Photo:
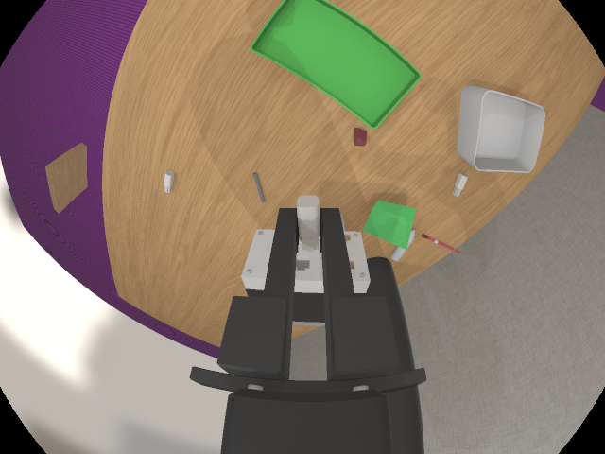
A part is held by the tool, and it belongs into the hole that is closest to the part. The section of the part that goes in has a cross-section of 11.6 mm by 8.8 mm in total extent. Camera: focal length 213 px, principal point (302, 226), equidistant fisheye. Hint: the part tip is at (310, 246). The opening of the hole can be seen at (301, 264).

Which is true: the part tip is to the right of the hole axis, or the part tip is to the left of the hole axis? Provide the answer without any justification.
right
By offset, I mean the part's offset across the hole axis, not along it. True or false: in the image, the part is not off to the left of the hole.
True
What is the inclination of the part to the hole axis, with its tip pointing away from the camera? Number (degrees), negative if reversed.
0
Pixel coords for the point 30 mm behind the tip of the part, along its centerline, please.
(308, 213)
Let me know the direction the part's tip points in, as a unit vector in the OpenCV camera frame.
[0.07, 0.77, 0.63]
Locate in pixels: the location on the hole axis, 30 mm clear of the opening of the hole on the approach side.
(300, 235)
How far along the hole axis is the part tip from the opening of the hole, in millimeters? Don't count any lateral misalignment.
18.3 mm
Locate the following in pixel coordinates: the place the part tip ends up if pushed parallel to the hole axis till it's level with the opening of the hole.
(310, 263)
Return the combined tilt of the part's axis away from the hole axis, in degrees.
3 degrees
